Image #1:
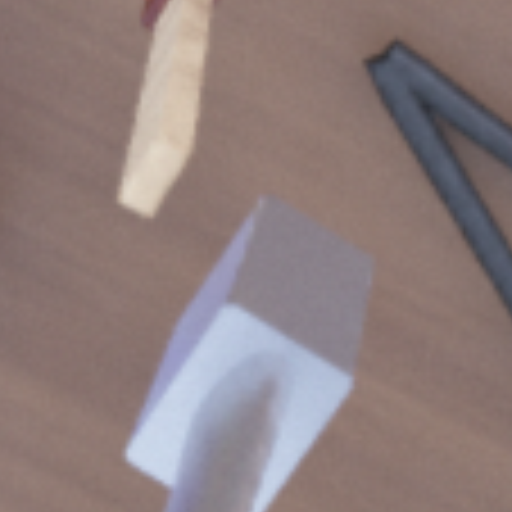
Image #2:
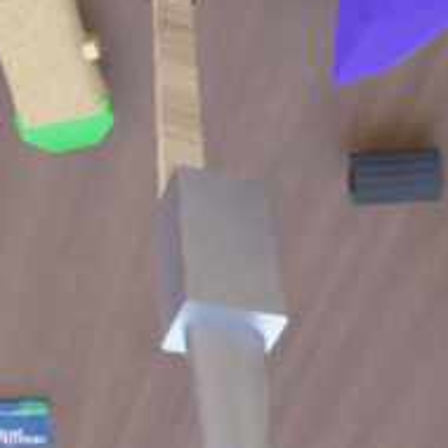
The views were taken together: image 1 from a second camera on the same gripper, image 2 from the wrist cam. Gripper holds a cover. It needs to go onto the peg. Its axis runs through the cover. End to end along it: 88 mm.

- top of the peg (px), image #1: x=154, y=177
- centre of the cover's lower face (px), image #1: x=274, y=295
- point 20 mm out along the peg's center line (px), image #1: x=137, y=274
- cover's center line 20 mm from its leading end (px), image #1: x=239, y=412
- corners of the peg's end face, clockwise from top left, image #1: x=159, y=134, x=191, y=152, x=149, y=220, x=117, y=202
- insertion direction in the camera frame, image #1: [0.09, -0.40, 0.91]
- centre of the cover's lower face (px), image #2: x=210, y=196
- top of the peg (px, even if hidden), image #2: x=183, y=204
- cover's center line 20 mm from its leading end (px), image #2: x=223, y=325
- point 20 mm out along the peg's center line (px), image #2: x=189, y=312
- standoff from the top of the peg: 9.7 mm
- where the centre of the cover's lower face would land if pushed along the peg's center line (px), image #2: x=206, y=147
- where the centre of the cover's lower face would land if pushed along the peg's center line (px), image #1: x=275, y=247
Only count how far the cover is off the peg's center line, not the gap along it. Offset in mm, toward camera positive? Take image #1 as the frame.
-4.3 mm
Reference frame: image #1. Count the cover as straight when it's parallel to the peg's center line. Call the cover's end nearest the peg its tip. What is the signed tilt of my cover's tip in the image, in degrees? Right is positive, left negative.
6°
